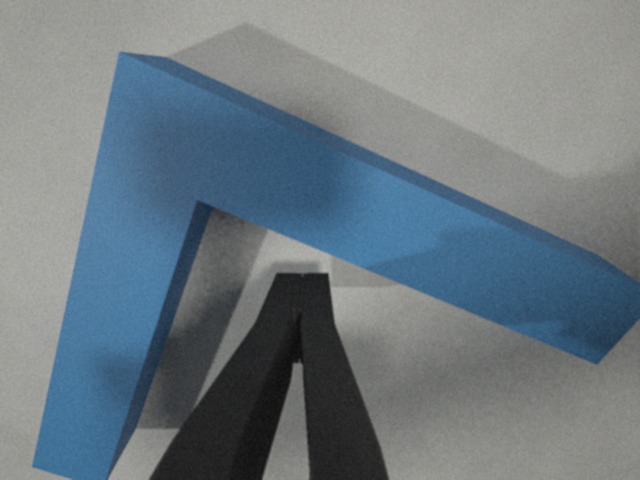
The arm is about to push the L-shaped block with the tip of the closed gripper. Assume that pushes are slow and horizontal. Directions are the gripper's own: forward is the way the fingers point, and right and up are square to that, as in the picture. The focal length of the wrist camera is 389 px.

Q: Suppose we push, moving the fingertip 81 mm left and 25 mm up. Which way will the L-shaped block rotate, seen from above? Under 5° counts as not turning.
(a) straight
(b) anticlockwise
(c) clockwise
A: a

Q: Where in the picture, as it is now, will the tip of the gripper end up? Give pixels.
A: [55, 231]

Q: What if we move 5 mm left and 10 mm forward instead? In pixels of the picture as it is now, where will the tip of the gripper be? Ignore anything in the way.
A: [290, 284]

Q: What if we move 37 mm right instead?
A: [412, 298]

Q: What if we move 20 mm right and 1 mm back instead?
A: [361, 300]
